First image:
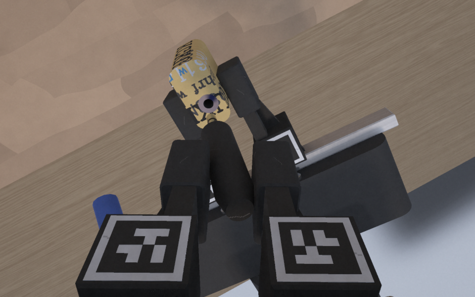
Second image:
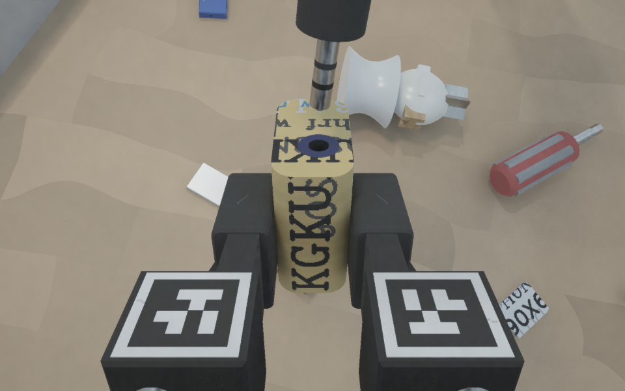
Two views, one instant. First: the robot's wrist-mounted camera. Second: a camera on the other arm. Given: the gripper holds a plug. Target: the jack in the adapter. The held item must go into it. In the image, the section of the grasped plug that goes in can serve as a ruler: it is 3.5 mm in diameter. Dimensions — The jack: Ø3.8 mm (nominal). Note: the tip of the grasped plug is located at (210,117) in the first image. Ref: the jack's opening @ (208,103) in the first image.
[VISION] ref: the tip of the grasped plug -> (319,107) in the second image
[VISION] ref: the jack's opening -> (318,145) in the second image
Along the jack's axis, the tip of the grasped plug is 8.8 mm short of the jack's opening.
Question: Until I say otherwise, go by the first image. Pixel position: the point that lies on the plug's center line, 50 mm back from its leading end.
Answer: (237,203)
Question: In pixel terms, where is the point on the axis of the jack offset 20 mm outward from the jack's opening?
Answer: (208,127)
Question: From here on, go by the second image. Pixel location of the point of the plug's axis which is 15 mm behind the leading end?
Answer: (331,19)
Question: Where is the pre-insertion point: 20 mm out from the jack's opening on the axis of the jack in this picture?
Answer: (319,37)
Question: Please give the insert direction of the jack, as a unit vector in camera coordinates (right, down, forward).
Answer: [0.00, 0.77, 0.63]
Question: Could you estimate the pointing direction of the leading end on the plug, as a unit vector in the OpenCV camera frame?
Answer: [-0.11, 0.73, 0.67]
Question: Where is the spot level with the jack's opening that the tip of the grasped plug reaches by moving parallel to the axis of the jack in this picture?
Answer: (318,150)
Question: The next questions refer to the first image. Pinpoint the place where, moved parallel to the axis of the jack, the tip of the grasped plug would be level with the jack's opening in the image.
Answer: (210,107)
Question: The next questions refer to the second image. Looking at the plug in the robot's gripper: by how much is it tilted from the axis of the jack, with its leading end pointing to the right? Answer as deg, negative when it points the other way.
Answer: -6
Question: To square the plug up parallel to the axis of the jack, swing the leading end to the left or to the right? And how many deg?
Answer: Right, 6°
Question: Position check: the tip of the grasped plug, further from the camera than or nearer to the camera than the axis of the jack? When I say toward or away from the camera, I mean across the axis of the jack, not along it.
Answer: Nearer
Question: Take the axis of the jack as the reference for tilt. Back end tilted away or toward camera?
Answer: toward
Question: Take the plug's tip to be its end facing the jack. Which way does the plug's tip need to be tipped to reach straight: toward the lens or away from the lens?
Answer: Toward the lens, by 3°.
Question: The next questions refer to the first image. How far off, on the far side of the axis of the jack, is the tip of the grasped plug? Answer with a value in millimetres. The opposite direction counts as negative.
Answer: 1
